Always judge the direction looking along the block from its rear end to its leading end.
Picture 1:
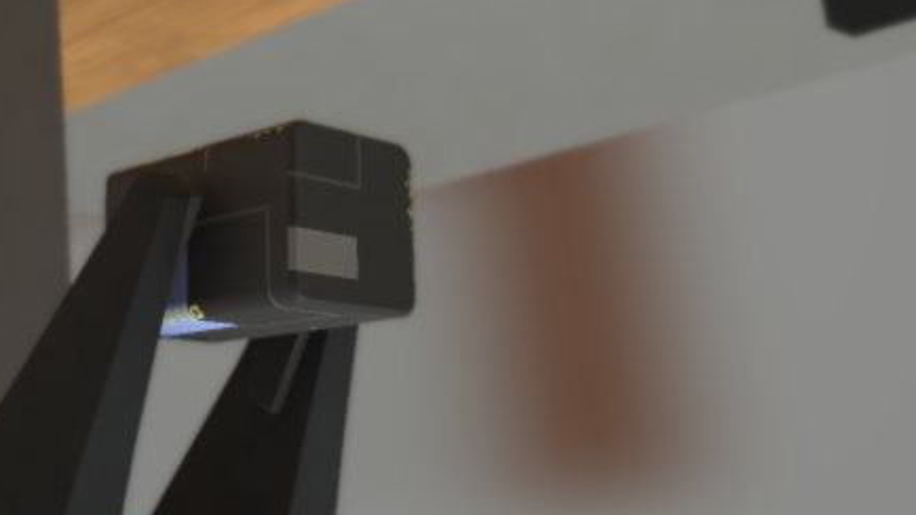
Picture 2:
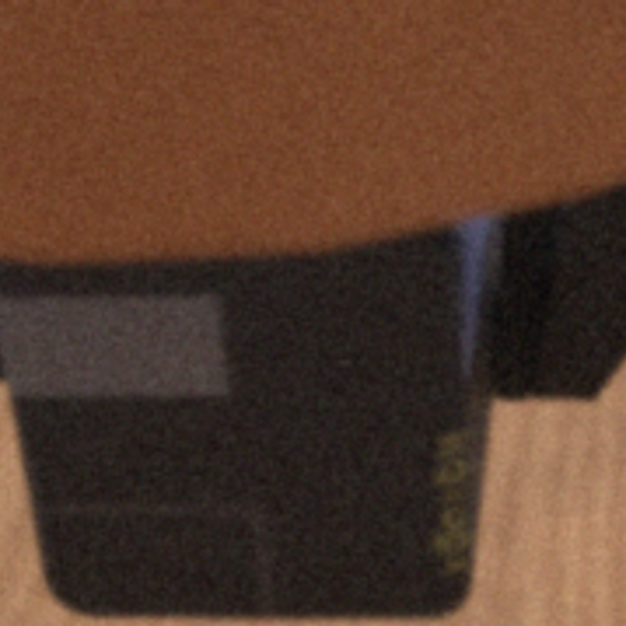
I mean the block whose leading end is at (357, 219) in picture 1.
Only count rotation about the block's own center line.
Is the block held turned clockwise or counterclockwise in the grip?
counterclockwise
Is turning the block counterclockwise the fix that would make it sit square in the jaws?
no
